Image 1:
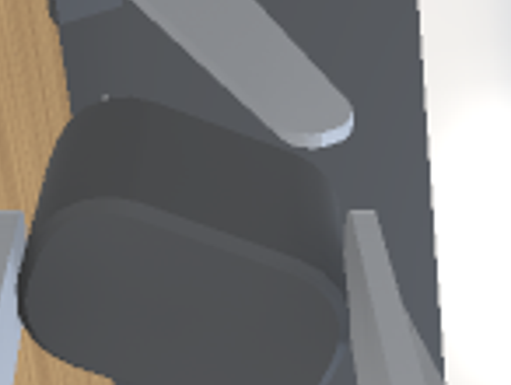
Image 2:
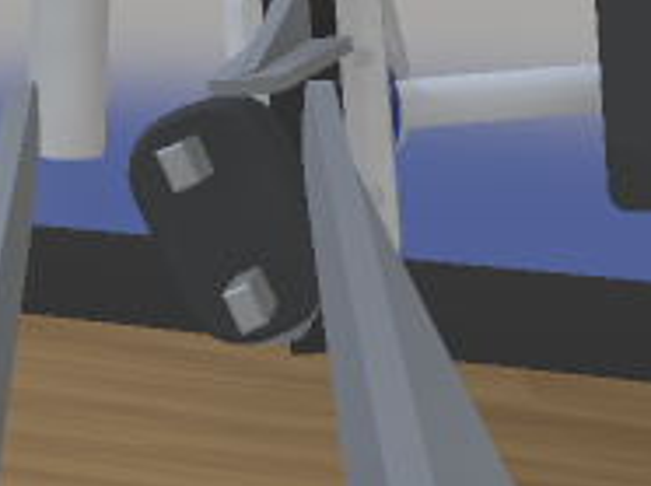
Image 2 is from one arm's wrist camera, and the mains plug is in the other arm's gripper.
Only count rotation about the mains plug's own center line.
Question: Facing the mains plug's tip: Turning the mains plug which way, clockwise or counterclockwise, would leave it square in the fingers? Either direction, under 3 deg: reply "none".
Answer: Clockwise

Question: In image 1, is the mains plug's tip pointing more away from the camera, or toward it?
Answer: Away

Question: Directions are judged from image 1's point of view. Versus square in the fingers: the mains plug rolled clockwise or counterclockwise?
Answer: Clockwise

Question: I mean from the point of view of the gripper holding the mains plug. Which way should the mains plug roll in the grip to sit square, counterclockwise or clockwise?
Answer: Counterclockwise
